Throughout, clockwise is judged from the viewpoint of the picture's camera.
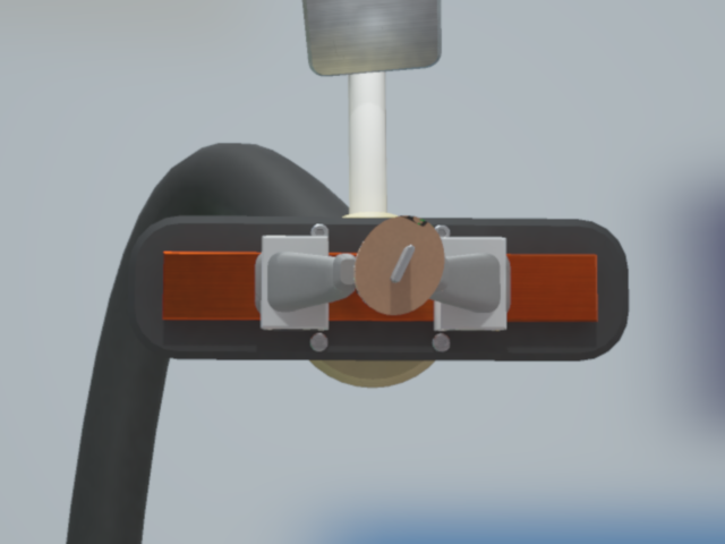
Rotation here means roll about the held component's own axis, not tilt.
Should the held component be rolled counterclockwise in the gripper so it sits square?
Yes
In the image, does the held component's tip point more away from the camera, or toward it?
Toward
